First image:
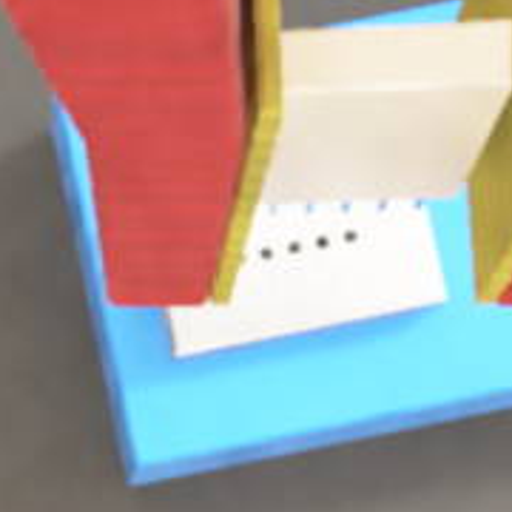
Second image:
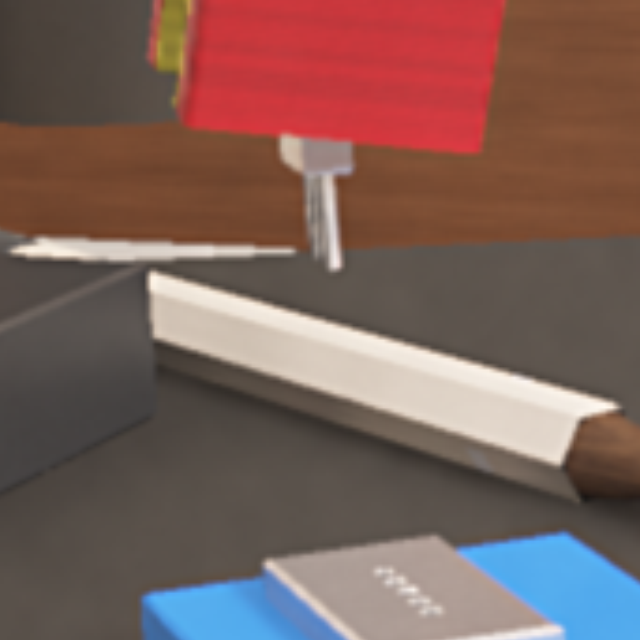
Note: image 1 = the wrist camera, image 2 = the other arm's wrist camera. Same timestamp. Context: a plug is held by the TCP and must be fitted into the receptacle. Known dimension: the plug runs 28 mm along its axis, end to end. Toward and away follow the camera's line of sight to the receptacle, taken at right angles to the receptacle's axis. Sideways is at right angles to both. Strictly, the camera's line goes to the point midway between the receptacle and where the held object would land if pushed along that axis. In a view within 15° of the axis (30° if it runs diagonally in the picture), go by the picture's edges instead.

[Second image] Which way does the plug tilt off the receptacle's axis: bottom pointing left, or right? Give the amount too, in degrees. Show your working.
Bottom at (325, 260)
10 mm back along its center line: (313, 125)
If it were straight, that would be at (319, 126)
The difference has a component of 6.5 px left
At about 13.93 px/mm, that's 6.5 / 13.93 = 0.5 mm
Its upper end leans asin(0.5 / 10) = 3° that way, so its bottom points right
So: 3 degrees right
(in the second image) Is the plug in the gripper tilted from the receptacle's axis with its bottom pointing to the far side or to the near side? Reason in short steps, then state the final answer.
If it were straight, the plug would be seen about 77° from end-on
It's seen about 84° from end-on
Its upper end leans 84 - 77 = 7° to the far side, so its bottom points to the near side
So: Near side
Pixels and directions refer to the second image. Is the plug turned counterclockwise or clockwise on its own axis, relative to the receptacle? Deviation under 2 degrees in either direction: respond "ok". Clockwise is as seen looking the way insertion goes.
Clockwise
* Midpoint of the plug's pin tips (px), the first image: (344, 206)
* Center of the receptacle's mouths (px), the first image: (294, 247)
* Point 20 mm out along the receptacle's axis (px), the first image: (338, 168)
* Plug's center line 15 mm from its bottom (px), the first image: (363, 136)
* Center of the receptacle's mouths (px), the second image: (407, 591)
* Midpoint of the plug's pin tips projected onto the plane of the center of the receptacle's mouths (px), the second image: (340, 593)
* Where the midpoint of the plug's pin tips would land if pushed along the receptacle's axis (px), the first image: (286, 302)
